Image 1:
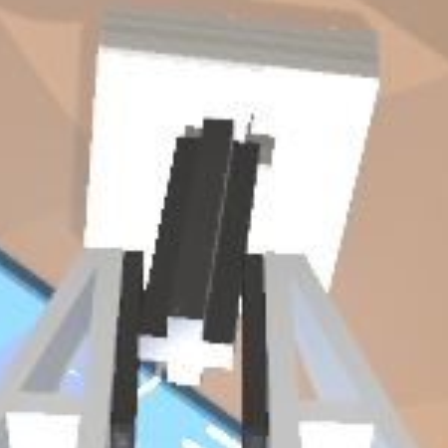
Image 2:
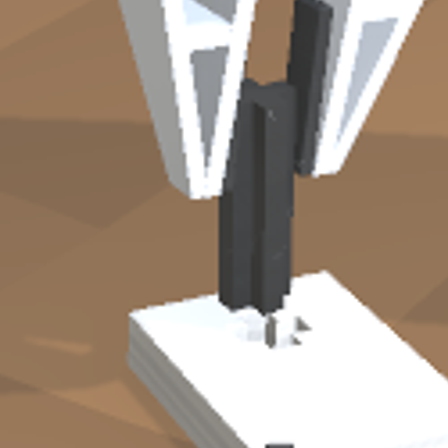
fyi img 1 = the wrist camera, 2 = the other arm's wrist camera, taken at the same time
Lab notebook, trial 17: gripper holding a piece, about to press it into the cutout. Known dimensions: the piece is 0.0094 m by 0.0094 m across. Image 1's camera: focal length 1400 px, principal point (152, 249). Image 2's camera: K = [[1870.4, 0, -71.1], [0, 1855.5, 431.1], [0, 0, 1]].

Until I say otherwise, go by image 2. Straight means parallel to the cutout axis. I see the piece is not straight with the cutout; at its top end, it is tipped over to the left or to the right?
It is tipped to the left.
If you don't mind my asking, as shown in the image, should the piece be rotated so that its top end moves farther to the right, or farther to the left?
Its top end should move 3.0° farther to the right.
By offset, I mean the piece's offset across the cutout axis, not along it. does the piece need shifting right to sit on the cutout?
yes
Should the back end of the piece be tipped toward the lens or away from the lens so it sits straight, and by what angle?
Away from the lens, 1.8°
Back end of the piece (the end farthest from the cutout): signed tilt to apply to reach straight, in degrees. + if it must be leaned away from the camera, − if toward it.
1.8°
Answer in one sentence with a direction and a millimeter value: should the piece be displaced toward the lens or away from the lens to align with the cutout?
It should be displaced 1.5 mm toward the lens.
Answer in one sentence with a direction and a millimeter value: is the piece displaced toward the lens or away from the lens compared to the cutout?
It is displaced 1.5 mm away from the lens.
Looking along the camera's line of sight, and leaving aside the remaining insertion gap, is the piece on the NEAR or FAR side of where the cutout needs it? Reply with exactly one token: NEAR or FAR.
FAR
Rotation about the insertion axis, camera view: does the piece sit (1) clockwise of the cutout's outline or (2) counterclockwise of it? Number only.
2
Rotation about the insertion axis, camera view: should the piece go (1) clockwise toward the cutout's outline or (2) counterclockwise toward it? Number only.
1
